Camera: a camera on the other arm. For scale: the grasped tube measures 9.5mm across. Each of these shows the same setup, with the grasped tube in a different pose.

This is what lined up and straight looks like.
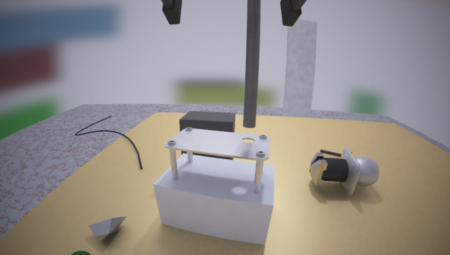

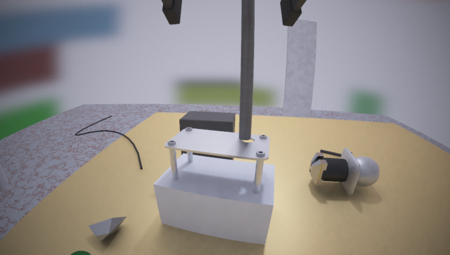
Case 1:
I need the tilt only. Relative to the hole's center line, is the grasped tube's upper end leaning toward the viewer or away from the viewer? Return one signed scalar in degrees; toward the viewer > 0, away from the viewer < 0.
0.0

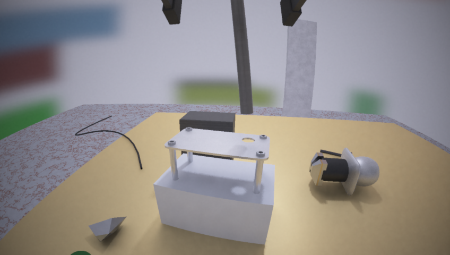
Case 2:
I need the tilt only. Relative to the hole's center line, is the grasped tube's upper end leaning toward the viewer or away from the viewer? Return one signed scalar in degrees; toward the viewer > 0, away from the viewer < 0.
-0.7

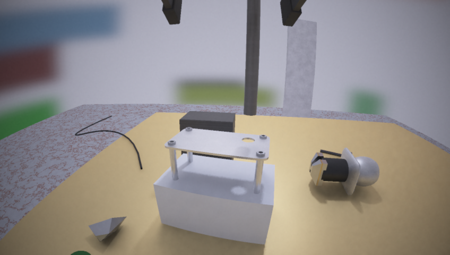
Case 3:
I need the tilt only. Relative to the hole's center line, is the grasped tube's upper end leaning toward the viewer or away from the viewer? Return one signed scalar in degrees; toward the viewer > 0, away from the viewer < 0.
0.2
